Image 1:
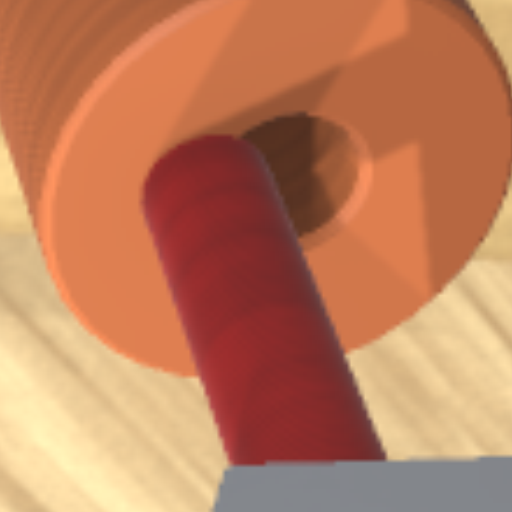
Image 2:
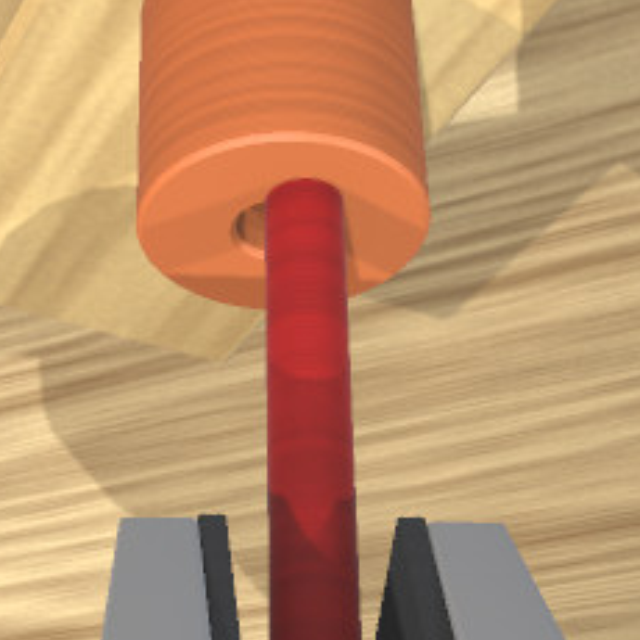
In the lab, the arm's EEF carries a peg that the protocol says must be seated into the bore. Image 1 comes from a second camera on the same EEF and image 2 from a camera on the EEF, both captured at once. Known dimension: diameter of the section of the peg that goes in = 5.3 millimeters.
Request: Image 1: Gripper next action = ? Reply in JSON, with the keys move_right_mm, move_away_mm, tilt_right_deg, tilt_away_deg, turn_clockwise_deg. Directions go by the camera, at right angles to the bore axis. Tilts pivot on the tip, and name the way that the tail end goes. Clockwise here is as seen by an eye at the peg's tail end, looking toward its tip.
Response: {"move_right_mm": 3.1, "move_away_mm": 1.9, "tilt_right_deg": 1, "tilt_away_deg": -1, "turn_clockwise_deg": 0}

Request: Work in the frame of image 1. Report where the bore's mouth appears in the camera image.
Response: [288, 185]

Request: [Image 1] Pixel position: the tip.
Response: [205, 188]

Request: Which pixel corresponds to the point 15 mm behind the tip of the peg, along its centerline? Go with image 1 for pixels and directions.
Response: [298, 436]

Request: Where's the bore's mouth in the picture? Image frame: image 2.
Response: [282, 230]

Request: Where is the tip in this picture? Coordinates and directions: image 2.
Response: [303, 203]

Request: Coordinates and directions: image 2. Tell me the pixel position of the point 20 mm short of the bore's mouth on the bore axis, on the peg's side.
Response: [290, 485]

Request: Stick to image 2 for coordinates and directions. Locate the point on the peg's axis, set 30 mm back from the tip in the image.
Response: [314, 606]

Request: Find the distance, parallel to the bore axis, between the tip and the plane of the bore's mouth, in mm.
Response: 0.2 mm

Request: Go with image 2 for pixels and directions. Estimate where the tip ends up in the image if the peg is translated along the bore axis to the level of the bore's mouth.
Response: [303, 201]

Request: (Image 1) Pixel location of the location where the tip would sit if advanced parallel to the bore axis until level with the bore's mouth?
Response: [204, 185]

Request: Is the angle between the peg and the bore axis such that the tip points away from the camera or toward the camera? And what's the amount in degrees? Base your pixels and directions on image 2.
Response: Away, 1°
